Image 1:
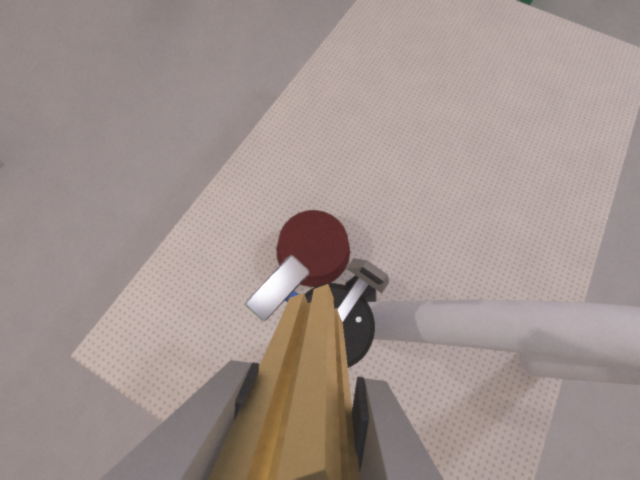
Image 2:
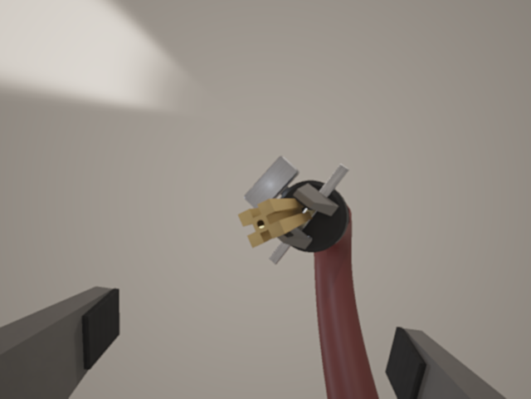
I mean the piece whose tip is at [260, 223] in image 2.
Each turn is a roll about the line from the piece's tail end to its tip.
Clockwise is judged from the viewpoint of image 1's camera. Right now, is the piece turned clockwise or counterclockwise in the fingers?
counterclockwise
